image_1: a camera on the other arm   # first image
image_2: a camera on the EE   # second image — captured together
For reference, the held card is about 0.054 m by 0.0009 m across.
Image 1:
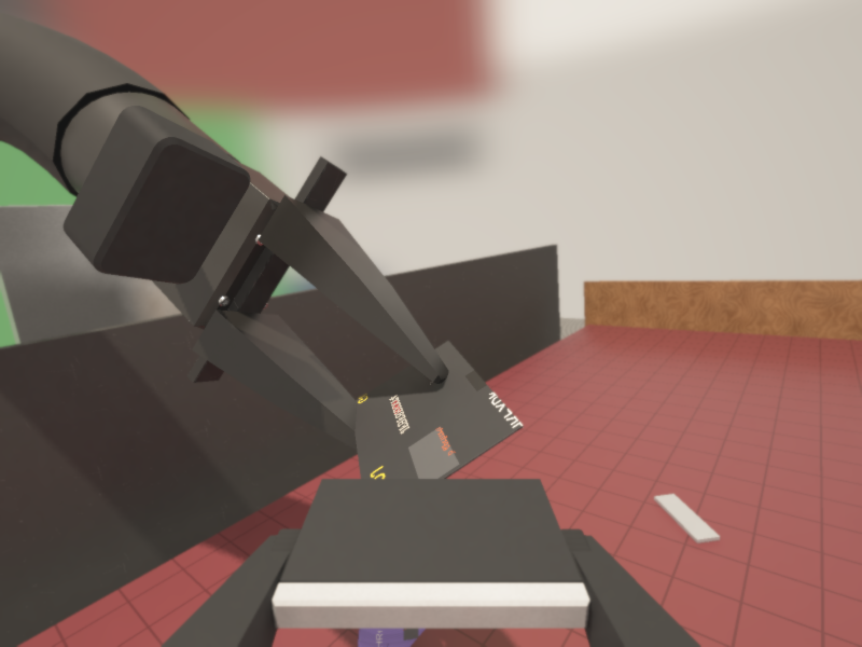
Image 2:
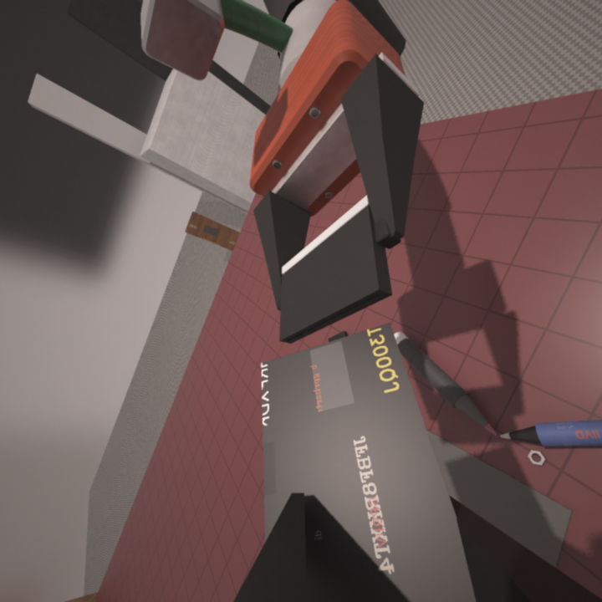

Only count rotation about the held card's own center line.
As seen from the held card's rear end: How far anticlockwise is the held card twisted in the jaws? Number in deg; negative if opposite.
25

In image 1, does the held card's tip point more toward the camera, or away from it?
toward

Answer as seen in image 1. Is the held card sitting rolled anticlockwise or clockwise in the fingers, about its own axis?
clockwise

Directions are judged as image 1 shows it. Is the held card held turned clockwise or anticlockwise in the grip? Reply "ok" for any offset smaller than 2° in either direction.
clockwise

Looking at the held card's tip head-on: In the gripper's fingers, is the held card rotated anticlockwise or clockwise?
clockwise
